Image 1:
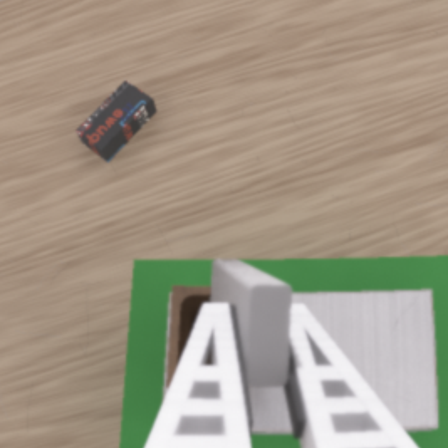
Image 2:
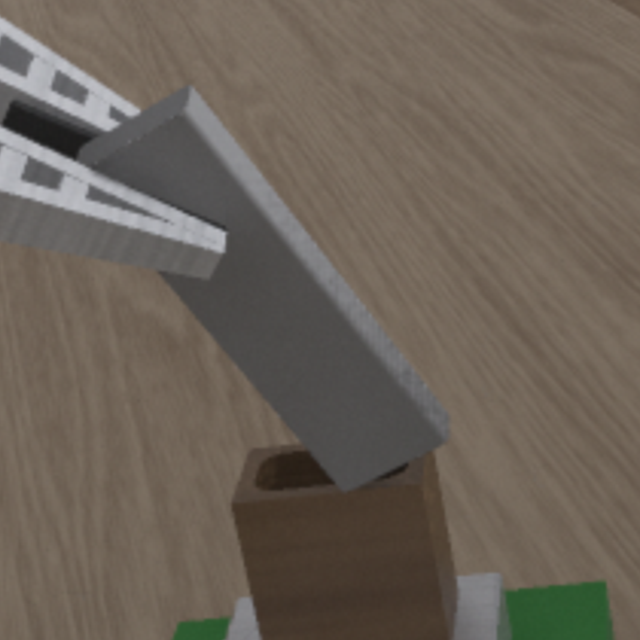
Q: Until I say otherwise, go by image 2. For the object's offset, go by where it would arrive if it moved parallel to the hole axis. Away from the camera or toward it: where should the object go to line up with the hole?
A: Away from it

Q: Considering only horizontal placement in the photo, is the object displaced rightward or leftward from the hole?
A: It's displaced rightward.

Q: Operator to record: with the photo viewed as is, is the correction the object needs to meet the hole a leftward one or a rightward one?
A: Leftward

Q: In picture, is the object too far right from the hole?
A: Yes

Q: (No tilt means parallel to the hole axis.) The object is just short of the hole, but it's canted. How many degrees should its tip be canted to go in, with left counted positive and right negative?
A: +24°

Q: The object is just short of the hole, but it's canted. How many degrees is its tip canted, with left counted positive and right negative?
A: -24°

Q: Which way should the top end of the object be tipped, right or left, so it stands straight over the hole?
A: It should be tipped right.

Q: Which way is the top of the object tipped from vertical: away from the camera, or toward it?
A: toward

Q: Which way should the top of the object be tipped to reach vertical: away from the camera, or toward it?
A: away

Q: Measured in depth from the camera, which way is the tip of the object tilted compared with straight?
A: Away from the camera
